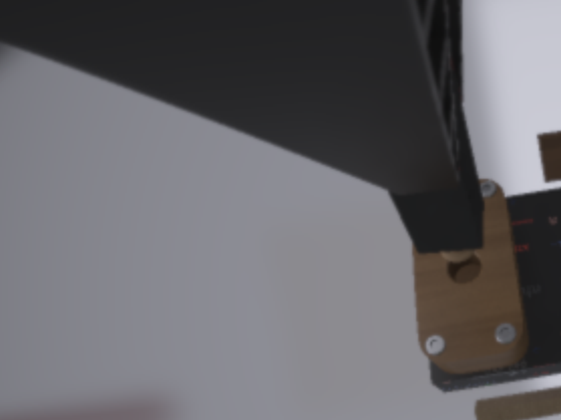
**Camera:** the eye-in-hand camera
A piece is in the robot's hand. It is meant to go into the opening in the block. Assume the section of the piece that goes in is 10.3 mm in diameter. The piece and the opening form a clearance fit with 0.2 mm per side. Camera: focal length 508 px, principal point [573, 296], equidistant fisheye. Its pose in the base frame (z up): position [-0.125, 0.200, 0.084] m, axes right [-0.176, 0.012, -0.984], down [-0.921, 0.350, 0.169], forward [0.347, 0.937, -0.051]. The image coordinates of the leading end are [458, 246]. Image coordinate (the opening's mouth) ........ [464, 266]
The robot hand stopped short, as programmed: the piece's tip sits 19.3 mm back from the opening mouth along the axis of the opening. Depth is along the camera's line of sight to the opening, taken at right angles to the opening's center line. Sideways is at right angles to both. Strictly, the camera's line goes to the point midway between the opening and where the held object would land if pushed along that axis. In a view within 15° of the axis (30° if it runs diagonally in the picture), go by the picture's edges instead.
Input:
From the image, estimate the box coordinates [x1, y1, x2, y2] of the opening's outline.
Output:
[447, 251, 481, 282]
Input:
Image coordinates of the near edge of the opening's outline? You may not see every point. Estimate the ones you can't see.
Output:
[471, 280]
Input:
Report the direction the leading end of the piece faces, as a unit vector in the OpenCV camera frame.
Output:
[-0.01, 0.43, 0.90]
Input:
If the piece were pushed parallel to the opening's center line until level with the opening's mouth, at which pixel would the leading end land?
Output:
[472, 274]
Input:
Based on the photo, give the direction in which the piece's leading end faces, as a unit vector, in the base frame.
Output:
[-0.08, 1.00, 0.04]
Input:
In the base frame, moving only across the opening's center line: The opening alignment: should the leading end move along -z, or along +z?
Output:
+z
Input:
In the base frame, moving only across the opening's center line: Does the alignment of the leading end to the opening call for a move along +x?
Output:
yes
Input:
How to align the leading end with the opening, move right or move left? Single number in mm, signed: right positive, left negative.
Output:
-1.1
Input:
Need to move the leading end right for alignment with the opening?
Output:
no
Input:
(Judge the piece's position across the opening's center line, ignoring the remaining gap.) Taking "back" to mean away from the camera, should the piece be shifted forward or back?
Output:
back
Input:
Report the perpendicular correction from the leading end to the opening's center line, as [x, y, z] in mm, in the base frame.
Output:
[3.1, 0.0, 2.2]
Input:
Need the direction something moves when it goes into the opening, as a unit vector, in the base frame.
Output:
[0.00, 1.00, 0.00]
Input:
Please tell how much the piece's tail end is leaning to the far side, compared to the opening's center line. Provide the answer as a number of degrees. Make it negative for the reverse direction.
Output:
4
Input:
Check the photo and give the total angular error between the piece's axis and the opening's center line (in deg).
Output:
5°
